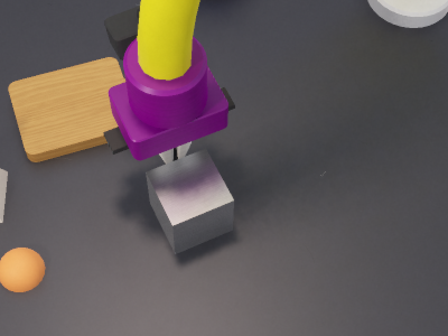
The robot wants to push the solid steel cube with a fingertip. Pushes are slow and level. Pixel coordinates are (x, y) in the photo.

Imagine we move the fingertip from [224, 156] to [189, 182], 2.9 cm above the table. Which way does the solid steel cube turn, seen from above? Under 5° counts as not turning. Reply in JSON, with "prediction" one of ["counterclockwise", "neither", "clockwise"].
{"prediction": "counterclockwise"}
